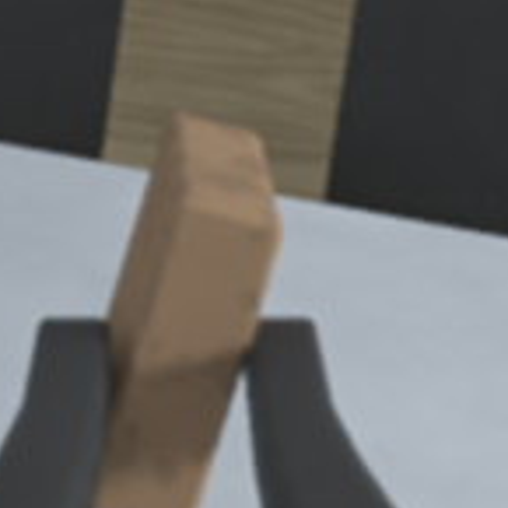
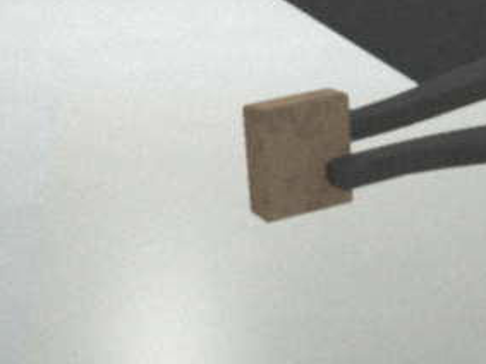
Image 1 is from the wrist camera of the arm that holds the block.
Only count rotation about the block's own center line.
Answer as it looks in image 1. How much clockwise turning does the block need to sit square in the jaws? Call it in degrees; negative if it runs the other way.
-17.0

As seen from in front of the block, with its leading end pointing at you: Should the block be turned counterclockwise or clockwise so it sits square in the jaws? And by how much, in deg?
17.0° clockwise

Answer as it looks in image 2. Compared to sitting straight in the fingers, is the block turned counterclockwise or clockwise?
counterclockwise
